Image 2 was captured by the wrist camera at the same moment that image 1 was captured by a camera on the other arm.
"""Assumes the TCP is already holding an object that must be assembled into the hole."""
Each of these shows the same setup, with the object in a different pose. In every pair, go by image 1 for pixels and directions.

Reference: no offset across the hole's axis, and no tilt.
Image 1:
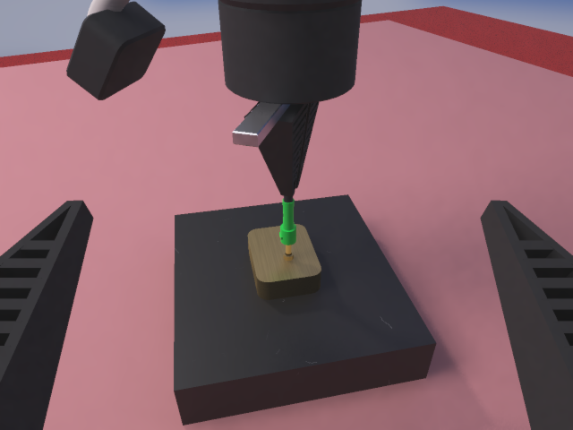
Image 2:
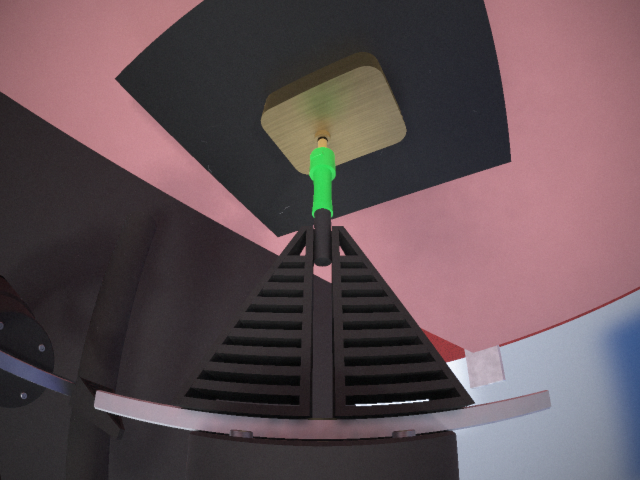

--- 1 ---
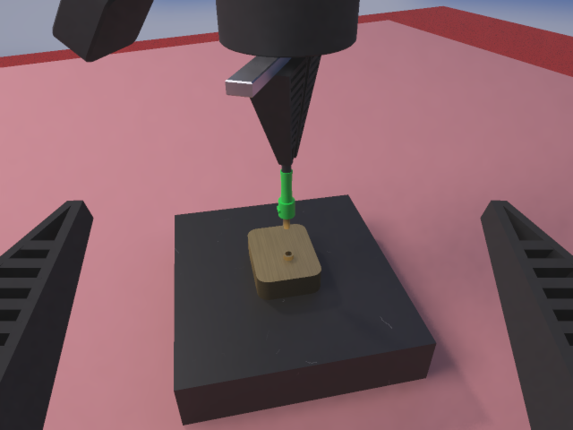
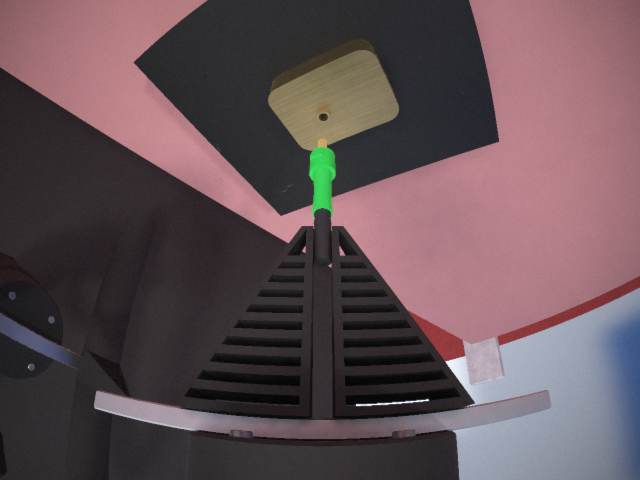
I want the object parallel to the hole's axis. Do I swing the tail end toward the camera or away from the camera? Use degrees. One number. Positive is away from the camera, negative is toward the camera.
0
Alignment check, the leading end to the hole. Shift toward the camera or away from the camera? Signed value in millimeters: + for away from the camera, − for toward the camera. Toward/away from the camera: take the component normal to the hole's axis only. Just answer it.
0.2
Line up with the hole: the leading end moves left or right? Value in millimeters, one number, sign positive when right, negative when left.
1.1
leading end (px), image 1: [286, 227]
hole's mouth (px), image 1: [288, 253]
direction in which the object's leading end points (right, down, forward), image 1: [0.00, 0.82, 0.58]

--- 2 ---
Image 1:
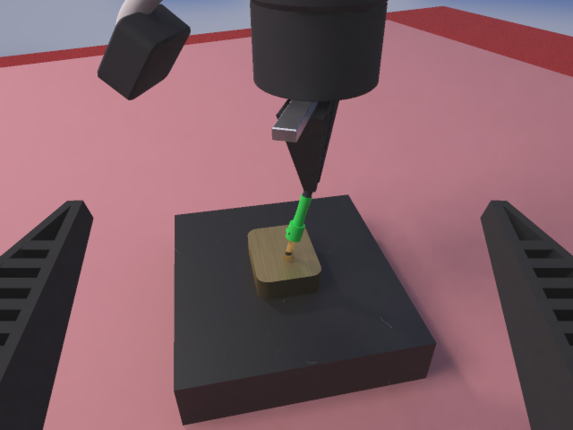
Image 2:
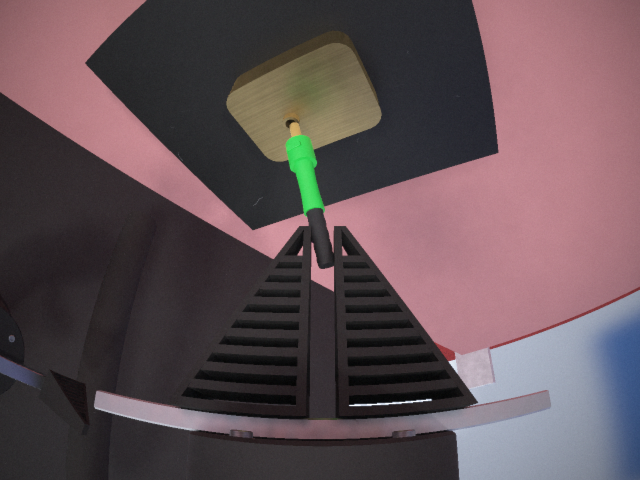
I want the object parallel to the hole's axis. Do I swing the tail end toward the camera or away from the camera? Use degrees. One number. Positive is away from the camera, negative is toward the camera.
-9
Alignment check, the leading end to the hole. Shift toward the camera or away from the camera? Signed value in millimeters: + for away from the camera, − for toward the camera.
-1.4
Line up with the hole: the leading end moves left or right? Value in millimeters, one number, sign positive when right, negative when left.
-0.4
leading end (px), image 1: [289, 250]
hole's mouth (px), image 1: [288, 253]
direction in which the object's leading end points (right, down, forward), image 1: [-0.27, 0.87, 0.42]

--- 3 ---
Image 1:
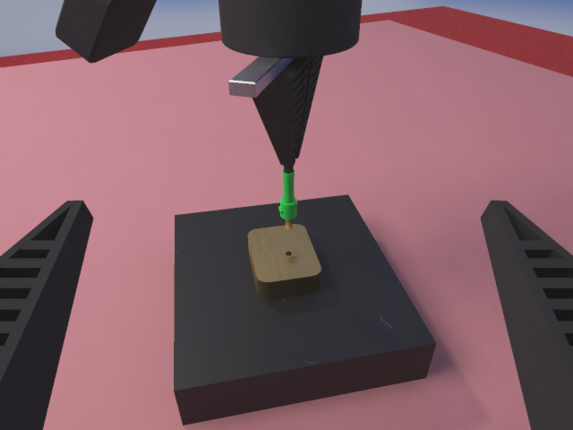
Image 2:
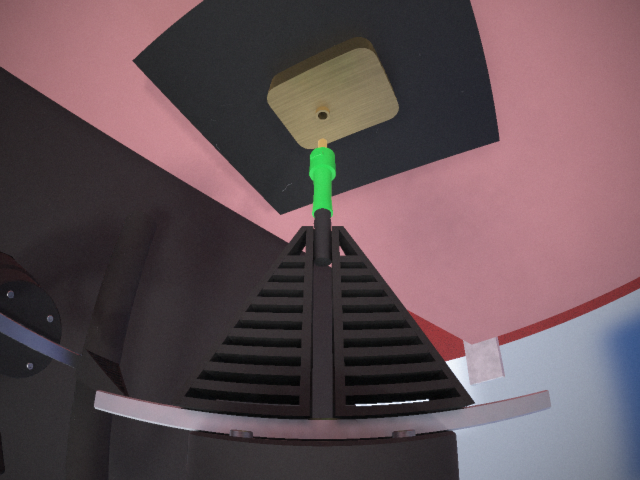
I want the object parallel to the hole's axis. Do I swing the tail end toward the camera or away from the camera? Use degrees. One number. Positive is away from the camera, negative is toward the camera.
0
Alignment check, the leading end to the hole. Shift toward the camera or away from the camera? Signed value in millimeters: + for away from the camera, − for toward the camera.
0.1
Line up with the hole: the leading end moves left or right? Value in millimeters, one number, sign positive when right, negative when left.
-0.2
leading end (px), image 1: [288, 228]
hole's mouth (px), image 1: [288, 253]
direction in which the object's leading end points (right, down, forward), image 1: [0.01, 0.82, 0.57]

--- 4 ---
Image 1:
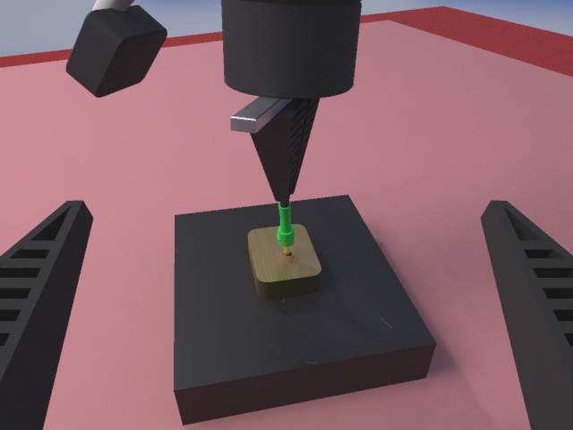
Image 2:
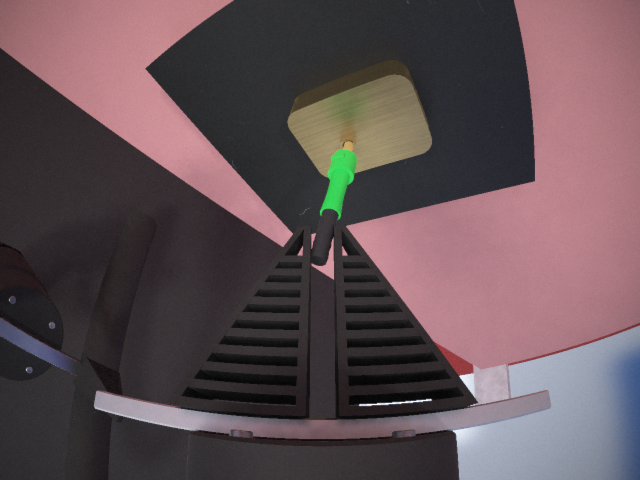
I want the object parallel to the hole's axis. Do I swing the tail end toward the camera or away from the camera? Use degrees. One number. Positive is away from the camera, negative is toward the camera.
6
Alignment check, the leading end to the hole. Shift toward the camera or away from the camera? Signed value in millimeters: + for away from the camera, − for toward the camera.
-0.8
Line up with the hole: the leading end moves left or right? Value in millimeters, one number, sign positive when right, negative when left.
0.7
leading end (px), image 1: [287, 252]
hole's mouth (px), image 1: [288, 253]
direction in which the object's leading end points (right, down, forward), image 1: [0.04, 0.75, 0.66]

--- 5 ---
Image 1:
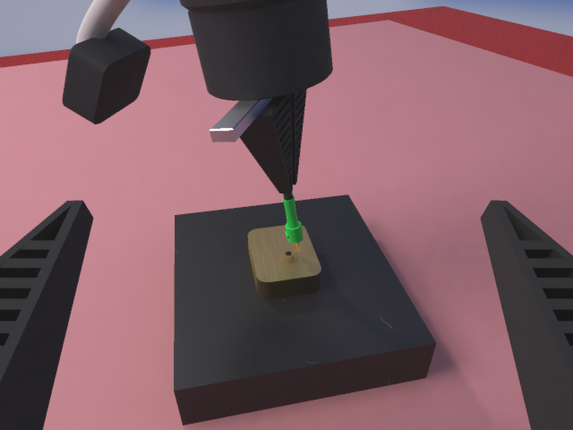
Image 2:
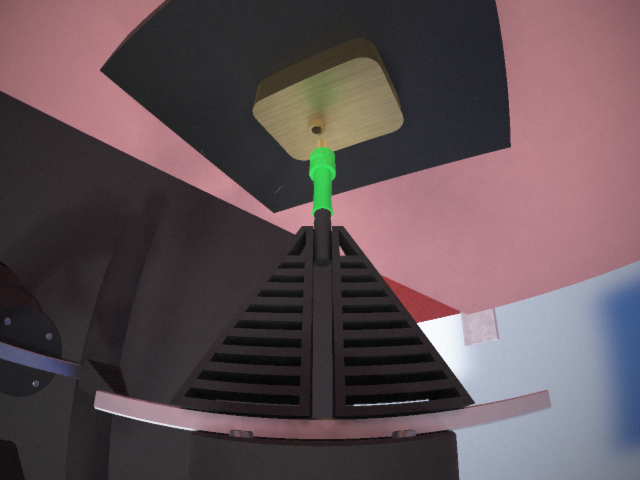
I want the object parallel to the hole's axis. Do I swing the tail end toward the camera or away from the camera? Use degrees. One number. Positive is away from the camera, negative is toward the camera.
-2
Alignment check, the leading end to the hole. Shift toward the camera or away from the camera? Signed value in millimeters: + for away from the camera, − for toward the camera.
-0.9
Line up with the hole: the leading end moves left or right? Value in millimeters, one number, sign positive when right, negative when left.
-6.2
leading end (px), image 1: [297, 250]
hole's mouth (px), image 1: [288, 253]
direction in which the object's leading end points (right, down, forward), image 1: [0.15, 0.83, 0.54]
